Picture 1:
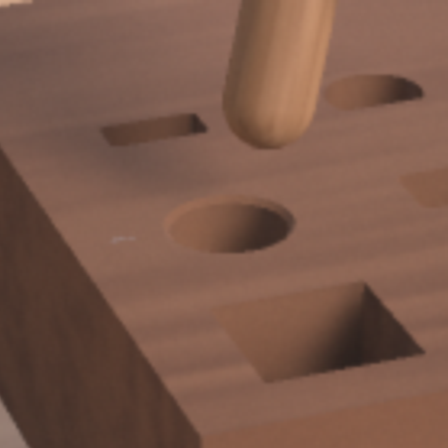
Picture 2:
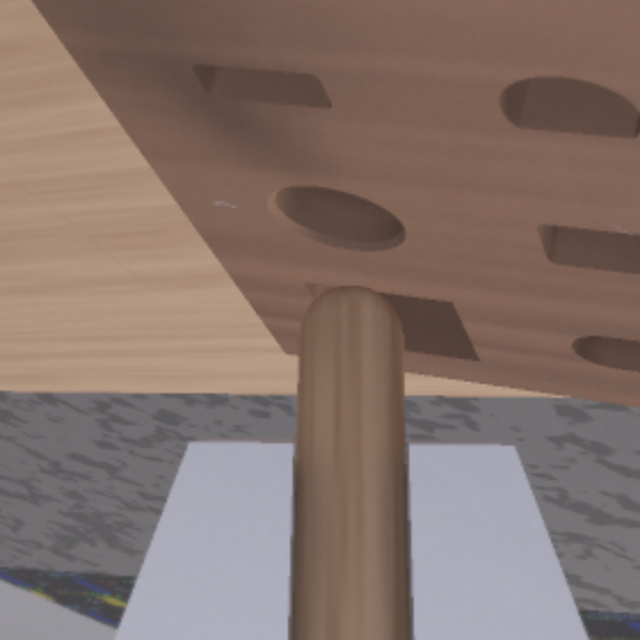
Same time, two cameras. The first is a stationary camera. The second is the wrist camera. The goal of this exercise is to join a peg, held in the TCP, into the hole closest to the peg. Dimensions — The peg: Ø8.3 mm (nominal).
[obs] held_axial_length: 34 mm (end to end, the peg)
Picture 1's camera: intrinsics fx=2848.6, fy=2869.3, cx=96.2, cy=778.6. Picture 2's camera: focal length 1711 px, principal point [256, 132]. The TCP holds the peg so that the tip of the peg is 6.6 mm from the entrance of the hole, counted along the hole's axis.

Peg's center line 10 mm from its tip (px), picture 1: [282, 33]
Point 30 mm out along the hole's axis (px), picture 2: [242, 572]
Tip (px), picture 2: [350, 295]
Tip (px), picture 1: [259, 147]
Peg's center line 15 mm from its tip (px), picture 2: [350, 459]
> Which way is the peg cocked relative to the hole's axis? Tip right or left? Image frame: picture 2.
Left
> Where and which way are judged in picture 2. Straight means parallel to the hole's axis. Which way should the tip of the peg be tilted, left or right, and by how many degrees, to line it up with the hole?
Right, 12 degrees
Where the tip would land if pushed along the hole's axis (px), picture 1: [259, 216]
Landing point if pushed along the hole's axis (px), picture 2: [369, 221]
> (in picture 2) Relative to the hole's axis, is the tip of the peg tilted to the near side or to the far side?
Far side
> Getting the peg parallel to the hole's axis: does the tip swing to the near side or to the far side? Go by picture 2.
Near side
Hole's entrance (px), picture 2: [336, 219]
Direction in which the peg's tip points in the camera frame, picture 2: [0.04, -0.76, 0.65]
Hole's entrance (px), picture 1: [229, 223]
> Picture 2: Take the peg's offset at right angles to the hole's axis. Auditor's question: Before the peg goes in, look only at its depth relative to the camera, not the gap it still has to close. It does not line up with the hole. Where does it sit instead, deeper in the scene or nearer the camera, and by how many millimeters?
Nearer the camera, 1.3 mm
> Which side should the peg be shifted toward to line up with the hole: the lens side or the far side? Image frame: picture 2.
the far side
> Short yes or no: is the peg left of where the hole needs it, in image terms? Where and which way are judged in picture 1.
No
